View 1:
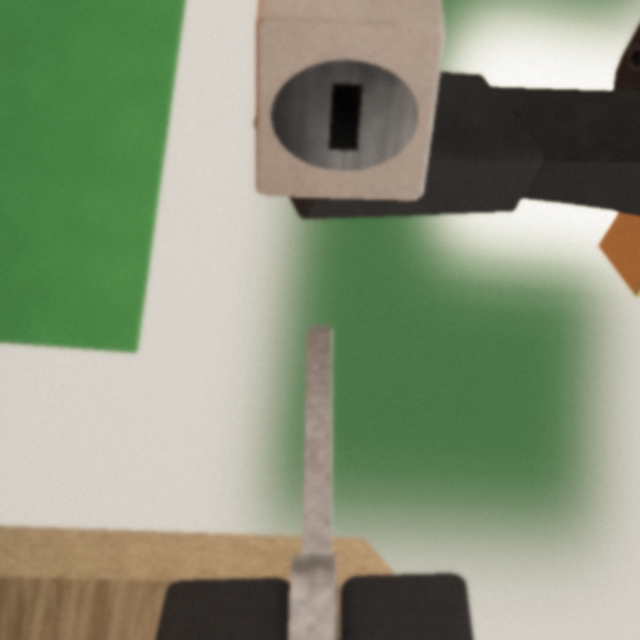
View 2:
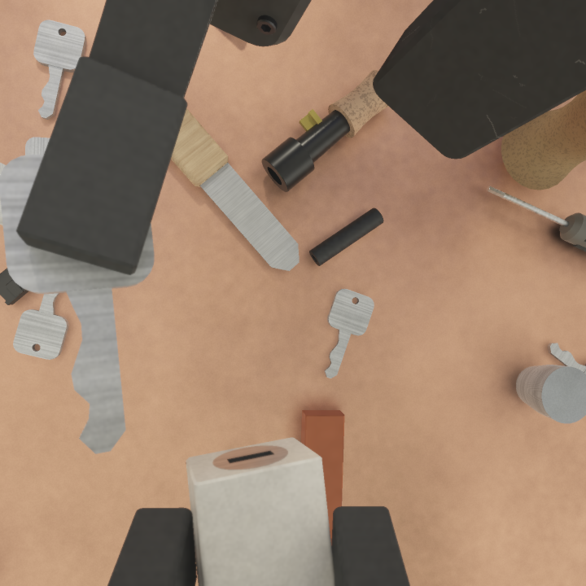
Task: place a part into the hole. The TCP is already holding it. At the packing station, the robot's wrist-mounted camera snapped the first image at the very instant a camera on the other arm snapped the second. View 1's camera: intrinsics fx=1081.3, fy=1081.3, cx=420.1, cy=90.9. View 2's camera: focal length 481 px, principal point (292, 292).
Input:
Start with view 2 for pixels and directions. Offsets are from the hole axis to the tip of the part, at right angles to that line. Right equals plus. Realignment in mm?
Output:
24.8 mm
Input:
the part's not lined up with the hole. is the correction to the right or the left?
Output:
to the right
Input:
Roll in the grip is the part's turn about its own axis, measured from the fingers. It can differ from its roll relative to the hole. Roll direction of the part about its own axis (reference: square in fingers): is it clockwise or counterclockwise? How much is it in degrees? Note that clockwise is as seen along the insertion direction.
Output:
0°
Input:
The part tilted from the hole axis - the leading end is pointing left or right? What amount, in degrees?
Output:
0°
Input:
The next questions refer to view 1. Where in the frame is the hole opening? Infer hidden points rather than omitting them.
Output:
(345, 117)
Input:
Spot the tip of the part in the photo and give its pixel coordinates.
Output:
(320, 332)
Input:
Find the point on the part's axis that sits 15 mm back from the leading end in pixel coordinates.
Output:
(318, 463)
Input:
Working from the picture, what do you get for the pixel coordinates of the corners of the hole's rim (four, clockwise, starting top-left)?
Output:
(331, 82), (363, 83), (357, 150), (328, 149)
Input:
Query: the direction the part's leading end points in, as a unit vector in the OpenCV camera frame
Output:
[-0.06, -0.64, 0.76]
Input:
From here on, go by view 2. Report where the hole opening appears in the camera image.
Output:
(250, 457)
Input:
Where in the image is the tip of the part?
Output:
(103, 451)
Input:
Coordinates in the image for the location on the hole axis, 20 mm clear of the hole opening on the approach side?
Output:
(239, 347)
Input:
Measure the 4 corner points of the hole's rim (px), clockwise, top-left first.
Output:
(226, 459), (270, 450), (274, 454), (229, 463)
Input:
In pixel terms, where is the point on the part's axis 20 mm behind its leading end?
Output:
(91, 333)
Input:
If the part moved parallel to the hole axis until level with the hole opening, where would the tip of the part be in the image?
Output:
(106, 483)
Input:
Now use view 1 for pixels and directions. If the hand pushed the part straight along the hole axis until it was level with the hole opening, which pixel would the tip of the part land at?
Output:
(320, 290)
